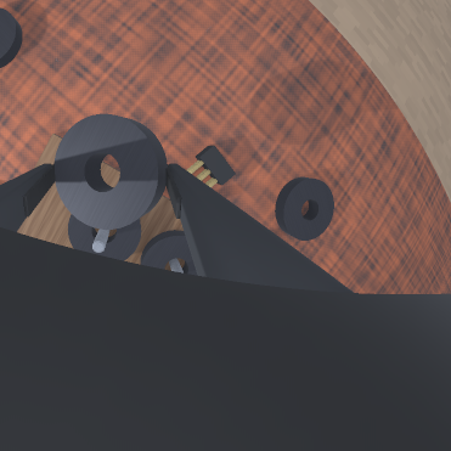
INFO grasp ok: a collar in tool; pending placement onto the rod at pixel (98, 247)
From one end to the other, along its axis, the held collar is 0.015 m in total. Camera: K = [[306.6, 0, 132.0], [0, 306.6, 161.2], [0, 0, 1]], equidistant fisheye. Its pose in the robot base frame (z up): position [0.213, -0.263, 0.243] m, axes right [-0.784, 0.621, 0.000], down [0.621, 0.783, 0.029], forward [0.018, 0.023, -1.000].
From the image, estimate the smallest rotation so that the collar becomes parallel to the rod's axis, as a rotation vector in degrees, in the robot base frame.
[-12, -17, 0]
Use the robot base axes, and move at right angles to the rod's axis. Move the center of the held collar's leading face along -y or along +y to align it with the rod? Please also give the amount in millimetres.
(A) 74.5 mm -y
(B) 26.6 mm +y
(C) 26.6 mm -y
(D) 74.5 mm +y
B
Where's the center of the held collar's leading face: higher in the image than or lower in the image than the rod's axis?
higher
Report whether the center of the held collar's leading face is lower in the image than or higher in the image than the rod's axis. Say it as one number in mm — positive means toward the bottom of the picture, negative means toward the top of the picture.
-42.7
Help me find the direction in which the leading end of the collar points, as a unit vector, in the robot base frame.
[-0.29, 0.21, -0.93]
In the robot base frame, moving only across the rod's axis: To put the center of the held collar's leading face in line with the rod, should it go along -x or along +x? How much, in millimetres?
+x, 35.3 mm
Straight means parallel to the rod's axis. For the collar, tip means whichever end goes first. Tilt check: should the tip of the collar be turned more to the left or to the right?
left
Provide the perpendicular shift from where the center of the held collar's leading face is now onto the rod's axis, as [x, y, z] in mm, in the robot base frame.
[35.3, 26.6, 0.0]
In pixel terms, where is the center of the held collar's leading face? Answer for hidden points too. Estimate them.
[116, 170]
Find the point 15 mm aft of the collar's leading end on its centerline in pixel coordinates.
[101, 172]
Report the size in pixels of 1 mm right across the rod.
1.8
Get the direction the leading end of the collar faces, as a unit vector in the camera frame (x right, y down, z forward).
[0.36, -0.04, 0.93]
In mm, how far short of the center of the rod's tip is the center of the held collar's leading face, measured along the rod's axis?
19.2 mm
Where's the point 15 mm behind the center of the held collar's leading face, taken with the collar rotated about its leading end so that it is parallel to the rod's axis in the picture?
[114, 172]
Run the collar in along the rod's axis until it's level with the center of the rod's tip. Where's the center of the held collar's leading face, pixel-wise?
[118, 167]
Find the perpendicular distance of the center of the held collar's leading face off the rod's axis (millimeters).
44.2 mm
